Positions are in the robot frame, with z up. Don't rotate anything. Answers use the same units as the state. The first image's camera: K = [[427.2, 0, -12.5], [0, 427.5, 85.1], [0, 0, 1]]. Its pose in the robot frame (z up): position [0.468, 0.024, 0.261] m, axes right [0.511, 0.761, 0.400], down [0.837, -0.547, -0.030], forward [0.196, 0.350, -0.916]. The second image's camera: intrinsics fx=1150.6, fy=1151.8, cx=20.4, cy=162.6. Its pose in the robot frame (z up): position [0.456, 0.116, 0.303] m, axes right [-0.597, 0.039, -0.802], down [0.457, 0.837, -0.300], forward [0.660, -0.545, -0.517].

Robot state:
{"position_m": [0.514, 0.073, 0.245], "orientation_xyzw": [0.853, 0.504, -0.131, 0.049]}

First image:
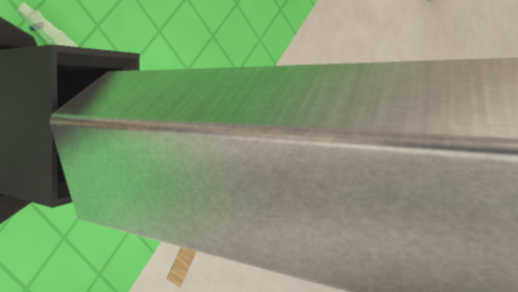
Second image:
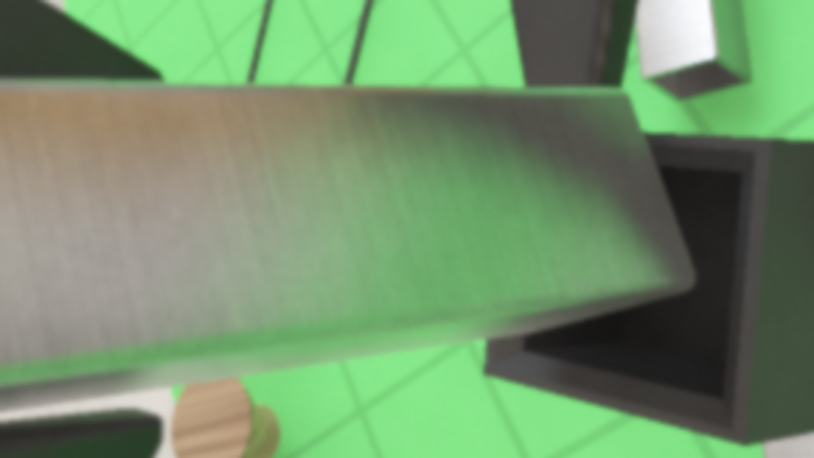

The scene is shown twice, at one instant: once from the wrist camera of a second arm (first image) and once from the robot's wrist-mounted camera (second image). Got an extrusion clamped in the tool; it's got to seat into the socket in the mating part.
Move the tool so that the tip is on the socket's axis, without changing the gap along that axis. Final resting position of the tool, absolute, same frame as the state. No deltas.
[0.514, 0.079, 0.244]

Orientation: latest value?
[0.853, 0.504, -0.131, 0.049]
